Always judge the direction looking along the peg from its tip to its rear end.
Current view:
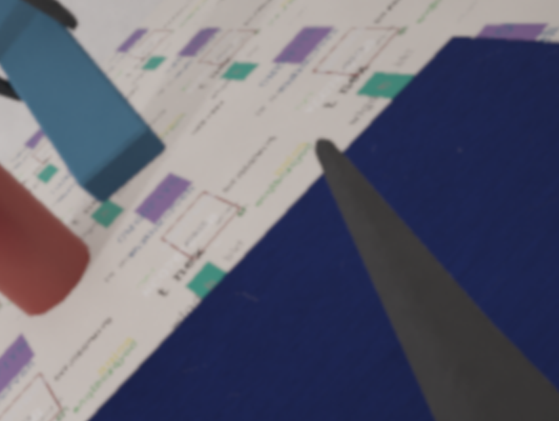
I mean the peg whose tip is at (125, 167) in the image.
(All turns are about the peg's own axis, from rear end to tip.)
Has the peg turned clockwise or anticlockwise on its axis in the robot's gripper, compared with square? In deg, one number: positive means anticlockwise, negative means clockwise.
-20

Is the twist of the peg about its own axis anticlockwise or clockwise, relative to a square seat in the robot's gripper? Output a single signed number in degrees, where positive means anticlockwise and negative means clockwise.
-20
